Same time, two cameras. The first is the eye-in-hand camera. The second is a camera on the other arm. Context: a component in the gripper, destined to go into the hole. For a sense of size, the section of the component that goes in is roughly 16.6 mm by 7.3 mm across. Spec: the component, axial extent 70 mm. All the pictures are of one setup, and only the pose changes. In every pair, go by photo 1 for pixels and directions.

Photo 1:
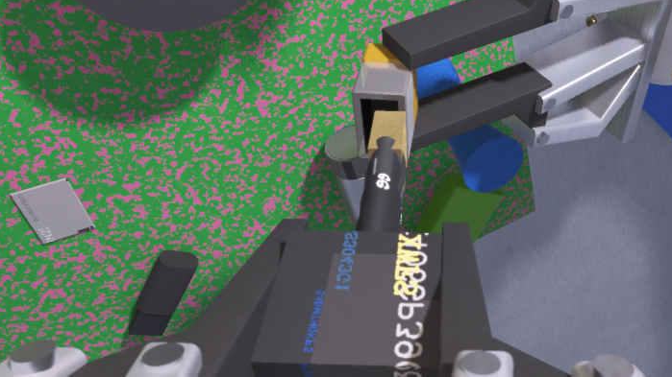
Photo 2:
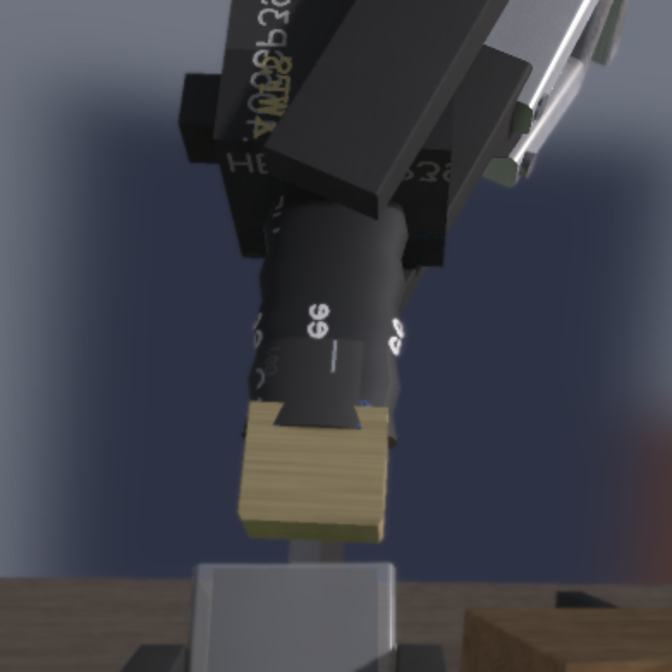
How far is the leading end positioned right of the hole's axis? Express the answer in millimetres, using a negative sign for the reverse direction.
3.1
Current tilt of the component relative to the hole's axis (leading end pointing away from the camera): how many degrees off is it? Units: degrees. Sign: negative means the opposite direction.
3.8
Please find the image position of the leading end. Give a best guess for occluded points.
(391, 136)

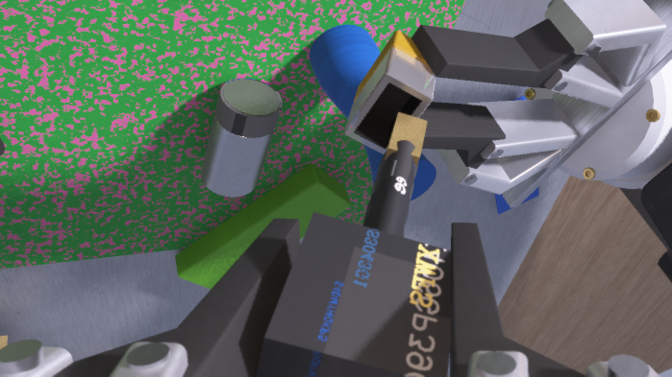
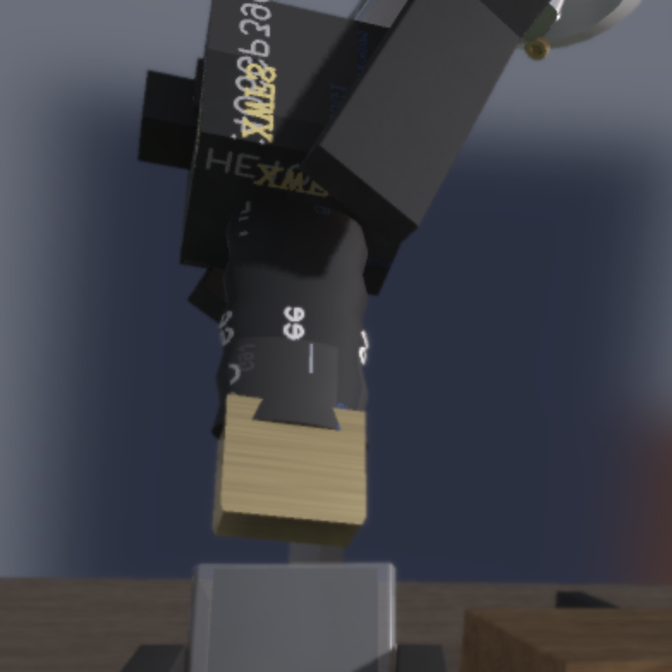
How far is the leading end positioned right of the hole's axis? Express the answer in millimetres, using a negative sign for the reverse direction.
5.5
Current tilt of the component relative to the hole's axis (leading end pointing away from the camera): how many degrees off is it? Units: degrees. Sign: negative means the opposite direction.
0.4
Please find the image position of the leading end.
(404, 140)

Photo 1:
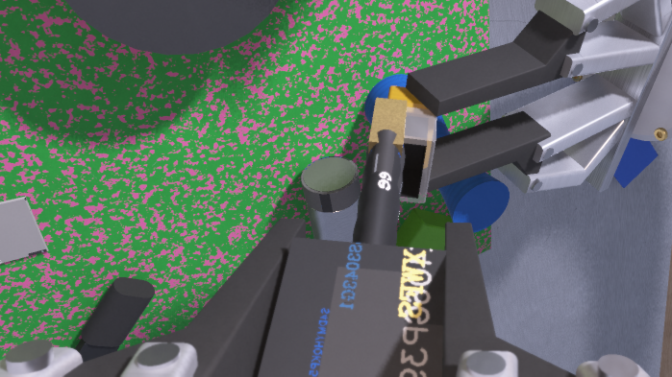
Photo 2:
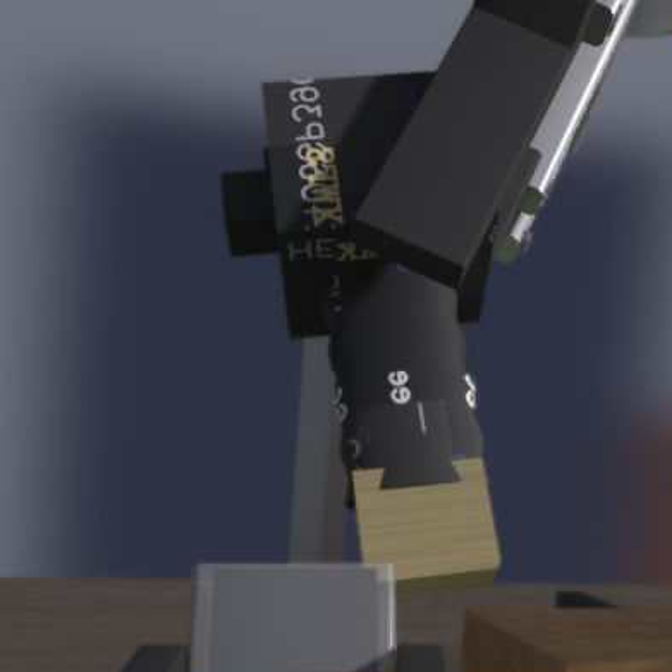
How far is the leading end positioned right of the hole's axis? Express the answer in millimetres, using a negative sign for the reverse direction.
-5.0
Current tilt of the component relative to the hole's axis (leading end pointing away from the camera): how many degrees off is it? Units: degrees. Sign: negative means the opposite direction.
-7.1
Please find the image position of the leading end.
(390, 122)

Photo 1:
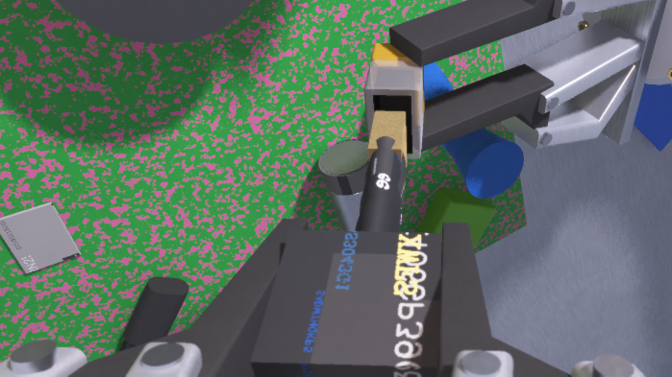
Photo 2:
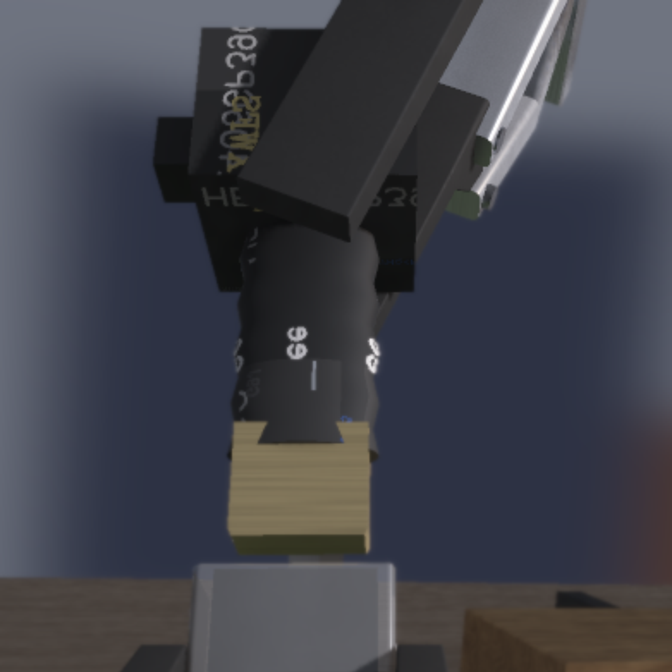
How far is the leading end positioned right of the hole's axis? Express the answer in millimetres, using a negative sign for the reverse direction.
0.0
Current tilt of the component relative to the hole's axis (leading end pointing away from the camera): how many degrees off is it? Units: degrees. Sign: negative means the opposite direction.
0.0
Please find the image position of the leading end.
(391, 136)
